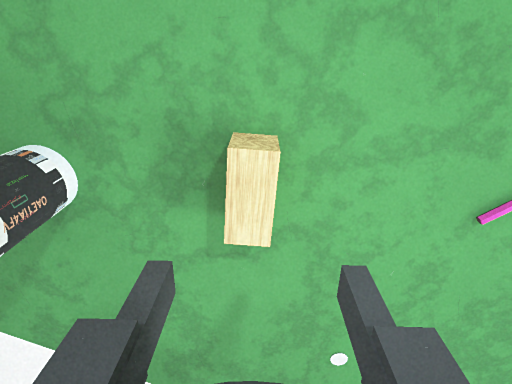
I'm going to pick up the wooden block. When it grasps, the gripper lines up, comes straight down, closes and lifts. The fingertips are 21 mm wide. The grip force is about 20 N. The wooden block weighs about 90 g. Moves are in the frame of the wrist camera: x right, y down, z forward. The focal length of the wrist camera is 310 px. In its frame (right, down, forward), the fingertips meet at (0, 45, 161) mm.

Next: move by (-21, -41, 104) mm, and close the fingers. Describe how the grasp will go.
It's held firmly, and lifts cleanly.
